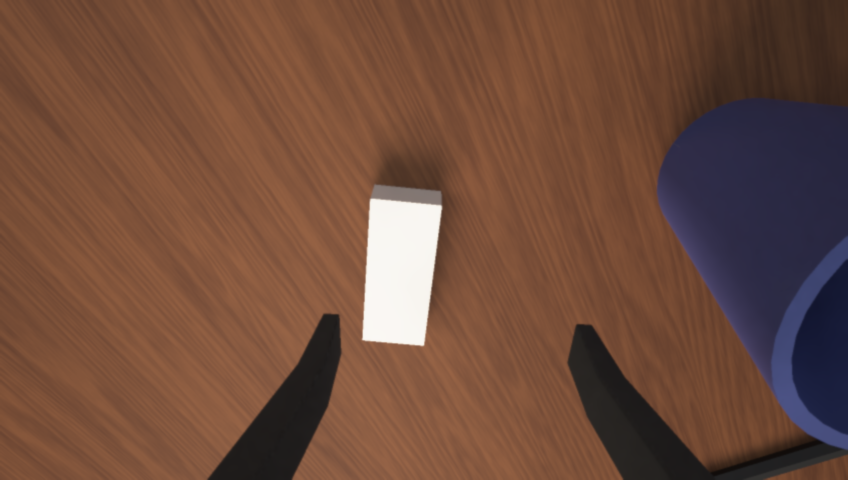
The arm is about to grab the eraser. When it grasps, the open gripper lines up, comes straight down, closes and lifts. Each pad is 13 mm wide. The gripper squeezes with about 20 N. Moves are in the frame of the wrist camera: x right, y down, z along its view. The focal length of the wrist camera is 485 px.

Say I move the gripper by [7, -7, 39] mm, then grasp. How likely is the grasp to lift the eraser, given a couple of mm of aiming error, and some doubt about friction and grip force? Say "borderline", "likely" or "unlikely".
unlikely
